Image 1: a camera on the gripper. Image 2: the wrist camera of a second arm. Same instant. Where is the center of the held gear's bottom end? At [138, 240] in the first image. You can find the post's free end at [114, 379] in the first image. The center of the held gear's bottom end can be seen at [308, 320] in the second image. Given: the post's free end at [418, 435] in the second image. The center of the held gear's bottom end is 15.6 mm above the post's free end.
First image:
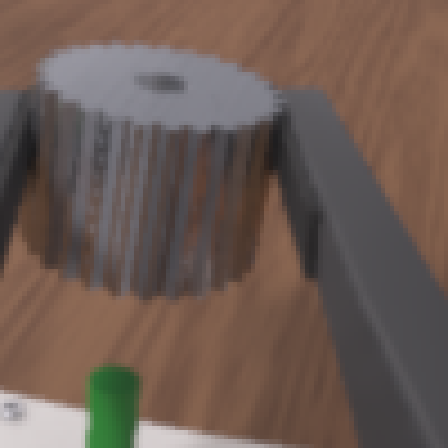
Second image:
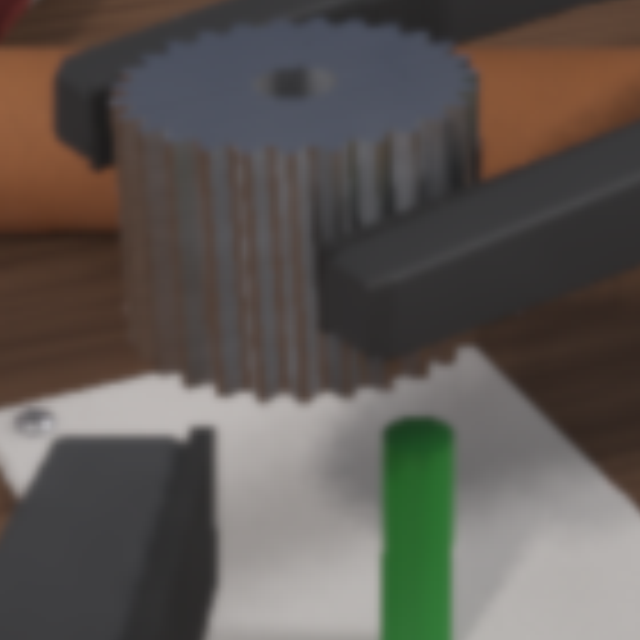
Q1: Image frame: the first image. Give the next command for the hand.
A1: Swing the held gear's rear end 4.4 deg to the left, pivoting on its leading end. Shift the held gear 2.1 mm to the left and 11.4 mm nearer to the camera. Then push it straight on.
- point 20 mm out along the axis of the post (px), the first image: [121, 250]
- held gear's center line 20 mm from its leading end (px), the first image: [158, 105]
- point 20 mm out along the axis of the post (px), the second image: [420, 247]
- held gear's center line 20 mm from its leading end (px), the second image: [297, 115]
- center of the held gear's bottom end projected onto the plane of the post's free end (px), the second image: [308, 467]
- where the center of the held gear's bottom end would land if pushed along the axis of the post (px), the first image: [132, 334]
